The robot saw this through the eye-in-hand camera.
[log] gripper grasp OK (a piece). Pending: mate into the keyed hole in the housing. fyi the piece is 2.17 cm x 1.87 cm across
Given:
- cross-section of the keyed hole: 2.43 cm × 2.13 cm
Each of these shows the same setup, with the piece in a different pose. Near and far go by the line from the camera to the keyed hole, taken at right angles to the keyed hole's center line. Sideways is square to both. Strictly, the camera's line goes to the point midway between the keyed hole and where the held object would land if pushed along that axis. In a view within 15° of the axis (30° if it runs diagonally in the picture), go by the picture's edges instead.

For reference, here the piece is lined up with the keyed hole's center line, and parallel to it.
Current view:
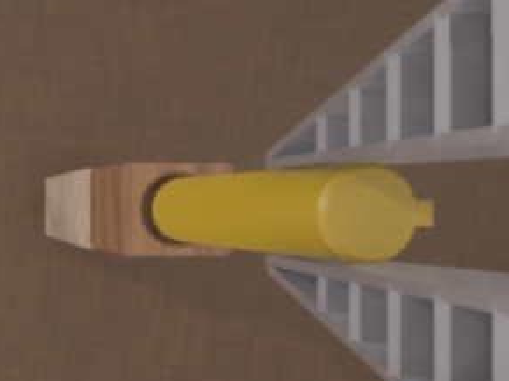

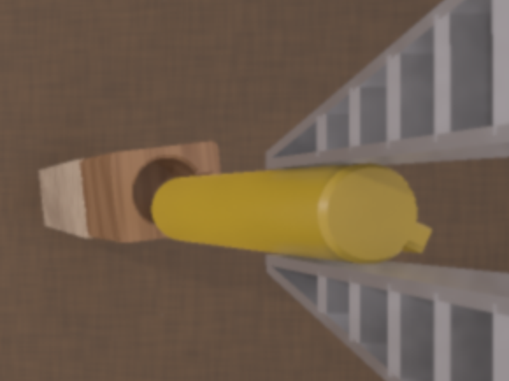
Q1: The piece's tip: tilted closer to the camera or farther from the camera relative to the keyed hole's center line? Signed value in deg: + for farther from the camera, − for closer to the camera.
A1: 0
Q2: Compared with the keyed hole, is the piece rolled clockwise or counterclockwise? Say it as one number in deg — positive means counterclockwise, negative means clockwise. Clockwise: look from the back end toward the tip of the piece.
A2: -31
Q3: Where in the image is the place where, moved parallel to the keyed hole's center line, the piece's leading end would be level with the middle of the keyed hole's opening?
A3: [172, 208]
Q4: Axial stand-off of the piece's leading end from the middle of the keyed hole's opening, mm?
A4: 5 mm

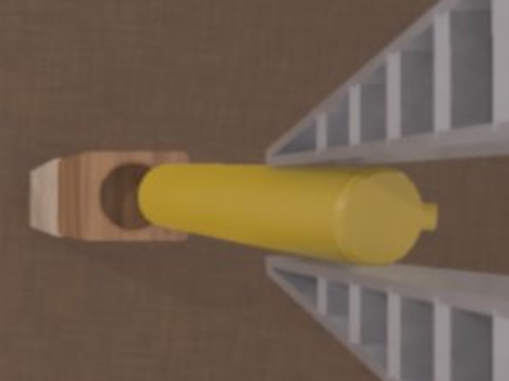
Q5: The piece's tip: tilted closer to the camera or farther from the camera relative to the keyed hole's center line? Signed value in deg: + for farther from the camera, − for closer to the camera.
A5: -9
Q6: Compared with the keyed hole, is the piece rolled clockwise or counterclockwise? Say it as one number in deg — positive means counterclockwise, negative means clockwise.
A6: 0
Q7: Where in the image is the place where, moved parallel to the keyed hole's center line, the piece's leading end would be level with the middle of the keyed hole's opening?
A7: [152, 195]
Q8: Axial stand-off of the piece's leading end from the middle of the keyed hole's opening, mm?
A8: 10 mm

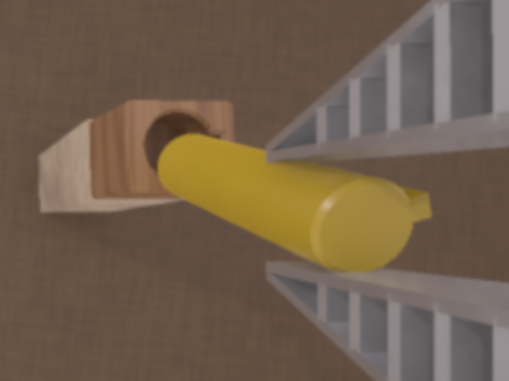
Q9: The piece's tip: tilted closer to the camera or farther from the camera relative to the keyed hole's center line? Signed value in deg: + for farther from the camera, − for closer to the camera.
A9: 8
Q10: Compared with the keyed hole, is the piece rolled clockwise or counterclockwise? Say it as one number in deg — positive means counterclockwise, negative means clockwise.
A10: 21
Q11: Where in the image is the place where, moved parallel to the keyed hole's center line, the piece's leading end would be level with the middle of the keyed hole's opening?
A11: [182, 166]
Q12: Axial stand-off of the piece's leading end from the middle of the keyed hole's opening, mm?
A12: 3 mm

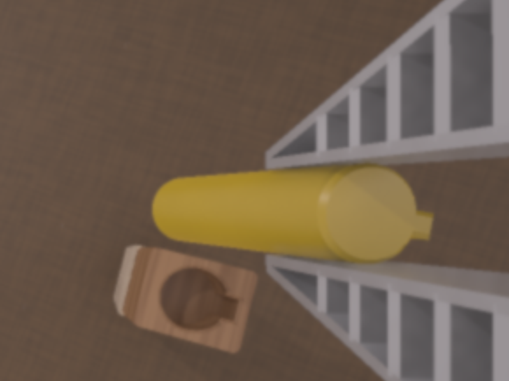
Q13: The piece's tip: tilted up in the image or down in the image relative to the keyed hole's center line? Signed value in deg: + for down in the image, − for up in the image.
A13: -4
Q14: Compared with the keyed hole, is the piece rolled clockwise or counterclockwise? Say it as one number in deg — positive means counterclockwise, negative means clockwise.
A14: 3
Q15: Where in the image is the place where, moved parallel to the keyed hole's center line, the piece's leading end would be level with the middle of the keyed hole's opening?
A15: [161, 213]
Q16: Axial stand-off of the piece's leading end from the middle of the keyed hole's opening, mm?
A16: Unclear from nearly end-on: probably 15 to 37 mm. A look from the side would settle it.

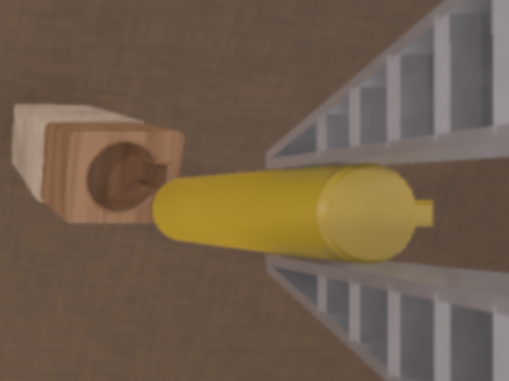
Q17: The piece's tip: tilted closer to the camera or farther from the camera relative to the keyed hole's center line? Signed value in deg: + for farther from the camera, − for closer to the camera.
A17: 6
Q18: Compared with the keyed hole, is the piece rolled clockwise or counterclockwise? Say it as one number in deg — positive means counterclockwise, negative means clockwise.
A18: 0
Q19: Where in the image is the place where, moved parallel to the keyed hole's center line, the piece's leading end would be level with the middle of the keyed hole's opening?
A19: [176, 206]
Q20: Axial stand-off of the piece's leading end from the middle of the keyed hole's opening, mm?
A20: 3 mm

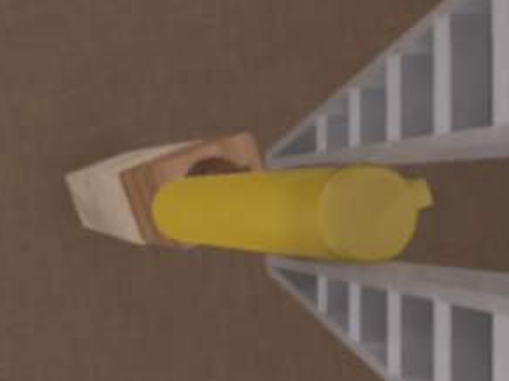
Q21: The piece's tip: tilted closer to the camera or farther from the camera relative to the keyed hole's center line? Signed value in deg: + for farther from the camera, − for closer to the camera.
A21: 0
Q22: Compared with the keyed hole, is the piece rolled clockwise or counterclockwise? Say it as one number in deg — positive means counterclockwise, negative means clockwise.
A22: -1
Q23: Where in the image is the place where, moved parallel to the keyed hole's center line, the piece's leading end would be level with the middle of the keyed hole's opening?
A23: [164, 209]
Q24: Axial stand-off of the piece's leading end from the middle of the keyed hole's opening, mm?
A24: 11 mm
